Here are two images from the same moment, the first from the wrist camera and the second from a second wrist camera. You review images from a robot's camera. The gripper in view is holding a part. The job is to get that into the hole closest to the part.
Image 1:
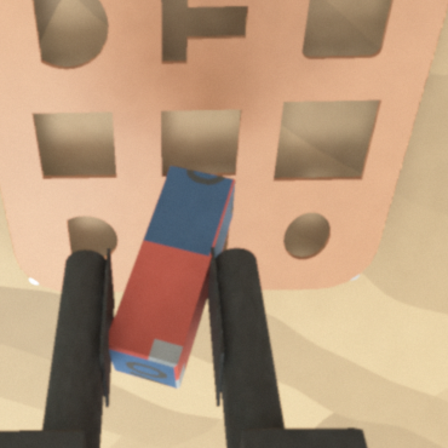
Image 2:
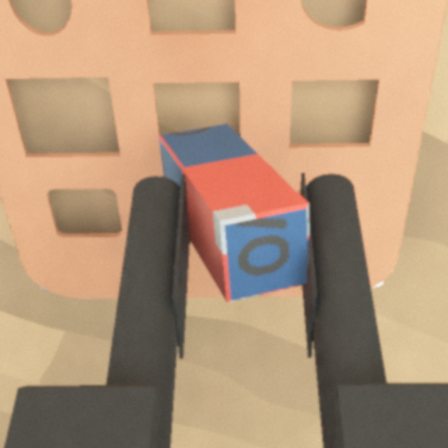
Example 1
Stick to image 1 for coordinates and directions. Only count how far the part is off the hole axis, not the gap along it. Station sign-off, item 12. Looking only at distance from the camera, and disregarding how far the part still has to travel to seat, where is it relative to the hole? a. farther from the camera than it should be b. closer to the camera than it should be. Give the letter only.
a
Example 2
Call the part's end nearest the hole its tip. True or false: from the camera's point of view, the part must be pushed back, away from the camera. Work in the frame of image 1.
False
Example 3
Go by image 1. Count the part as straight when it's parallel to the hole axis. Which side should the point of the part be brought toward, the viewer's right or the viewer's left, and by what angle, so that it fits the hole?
The viewer's left, 20°
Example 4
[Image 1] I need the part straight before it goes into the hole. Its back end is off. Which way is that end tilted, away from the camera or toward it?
Away from the camera.
